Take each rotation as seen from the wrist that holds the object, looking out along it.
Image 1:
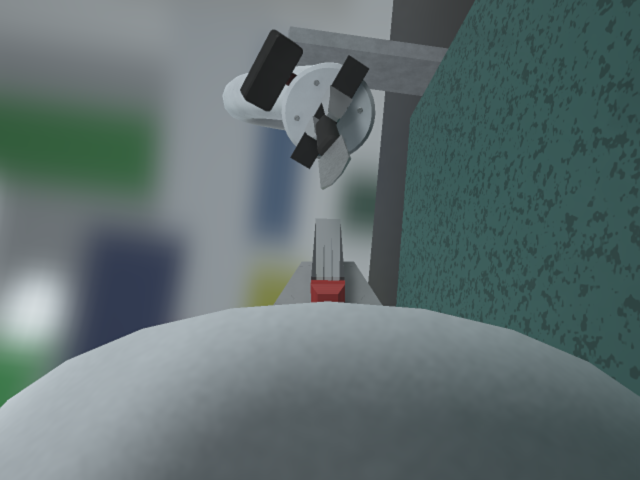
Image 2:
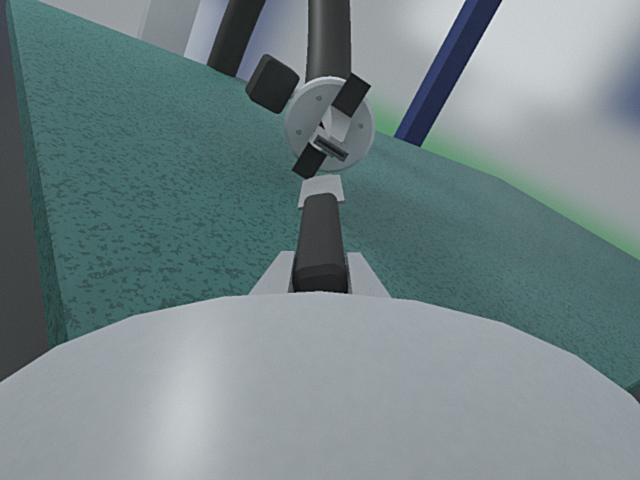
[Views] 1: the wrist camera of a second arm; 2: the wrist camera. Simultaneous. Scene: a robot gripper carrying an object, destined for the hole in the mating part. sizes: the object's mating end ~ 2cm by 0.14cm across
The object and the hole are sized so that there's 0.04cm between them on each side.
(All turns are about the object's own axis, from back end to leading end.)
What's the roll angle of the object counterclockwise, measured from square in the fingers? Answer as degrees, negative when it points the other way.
11
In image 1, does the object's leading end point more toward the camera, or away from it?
Toward
